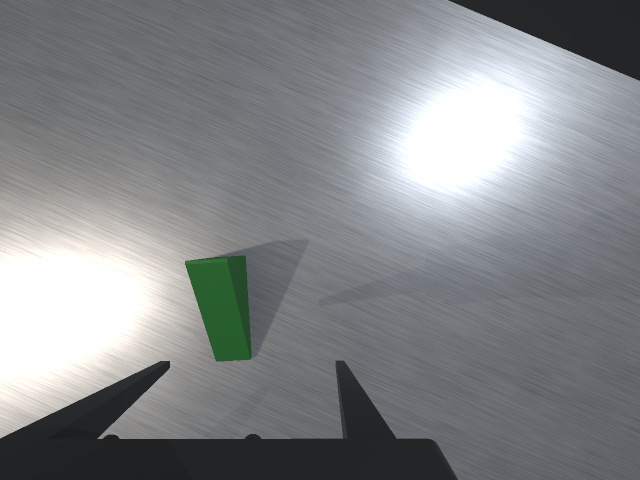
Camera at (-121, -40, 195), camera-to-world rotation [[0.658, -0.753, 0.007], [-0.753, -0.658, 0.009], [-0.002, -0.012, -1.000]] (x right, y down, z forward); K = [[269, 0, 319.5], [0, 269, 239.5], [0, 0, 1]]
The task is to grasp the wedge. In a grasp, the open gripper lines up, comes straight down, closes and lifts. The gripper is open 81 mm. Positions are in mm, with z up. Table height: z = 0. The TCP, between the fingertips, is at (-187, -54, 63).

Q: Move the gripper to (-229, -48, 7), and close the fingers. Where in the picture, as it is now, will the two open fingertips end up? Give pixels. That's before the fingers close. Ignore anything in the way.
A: (168, 366) and (284, 366)

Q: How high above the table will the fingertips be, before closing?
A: 7 mm

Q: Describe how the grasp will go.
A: The fingers miss it, and close on air.

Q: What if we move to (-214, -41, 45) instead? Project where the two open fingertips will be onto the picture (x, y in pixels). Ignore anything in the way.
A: (139, 370) and (284, 369)

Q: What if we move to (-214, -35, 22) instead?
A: (157, 346) and (283, 346)

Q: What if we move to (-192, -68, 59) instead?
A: (189, 383) and (349, 383)

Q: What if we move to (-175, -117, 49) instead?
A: (287, 411) and (437, 411)

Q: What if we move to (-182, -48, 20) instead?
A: (206, 321) and (330, 321)

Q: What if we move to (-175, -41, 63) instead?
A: (165, 327) and (331, 327)

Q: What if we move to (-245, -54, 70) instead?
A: (80, 464) and (254, 463)
